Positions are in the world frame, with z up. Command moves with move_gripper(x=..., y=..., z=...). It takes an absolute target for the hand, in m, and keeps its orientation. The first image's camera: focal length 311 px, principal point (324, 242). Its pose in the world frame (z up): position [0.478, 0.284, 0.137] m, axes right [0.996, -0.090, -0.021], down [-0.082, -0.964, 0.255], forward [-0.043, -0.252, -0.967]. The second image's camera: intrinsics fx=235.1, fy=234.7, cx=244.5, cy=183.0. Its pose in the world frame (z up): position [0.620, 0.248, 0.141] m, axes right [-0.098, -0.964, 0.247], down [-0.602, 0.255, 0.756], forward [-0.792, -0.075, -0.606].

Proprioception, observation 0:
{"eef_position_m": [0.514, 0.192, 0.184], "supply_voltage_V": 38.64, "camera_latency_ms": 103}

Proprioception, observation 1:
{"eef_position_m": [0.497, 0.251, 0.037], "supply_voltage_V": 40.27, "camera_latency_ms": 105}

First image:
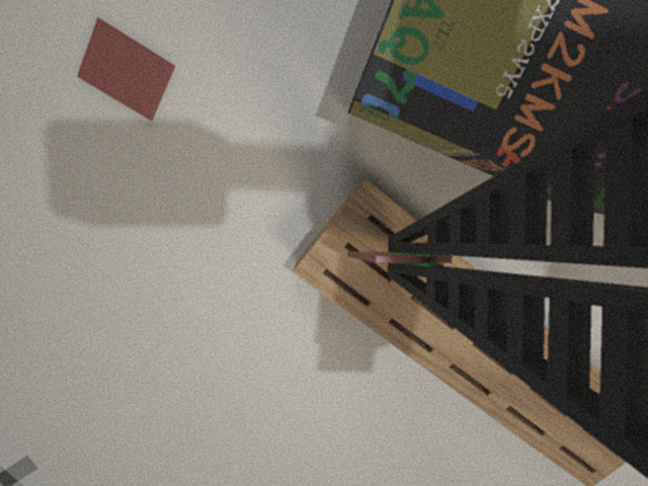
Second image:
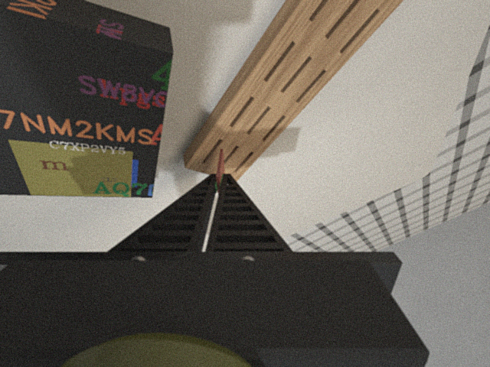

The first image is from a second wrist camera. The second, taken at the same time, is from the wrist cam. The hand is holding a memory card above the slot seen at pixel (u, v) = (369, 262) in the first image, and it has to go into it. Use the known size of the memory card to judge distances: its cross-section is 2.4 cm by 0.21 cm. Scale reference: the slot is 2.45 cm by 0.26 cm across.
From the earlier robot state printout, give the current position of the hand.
[0.497, 0.251, 0.037]
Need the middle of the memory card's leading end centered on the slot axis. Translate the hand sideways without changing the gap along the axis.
move_gripper(x=0.494, y=0.246, z=0.037)
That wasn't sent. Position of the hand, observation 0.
[0.514, 0.192, 0.184]
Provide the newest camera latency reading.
105 ms
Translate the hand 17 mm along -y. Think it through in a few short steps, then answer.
Now at [0.497, 0.251, 0.037]
Move by [0.000, -0.017, 0.000]
x: 0.497 + 0.000 = 0.497
y: 0.251 - 0.017 = 0.234
z: 0.037 + 0.000 = 0.037
=> move_gripper(x=0.497, y=0.234, z=0.037)
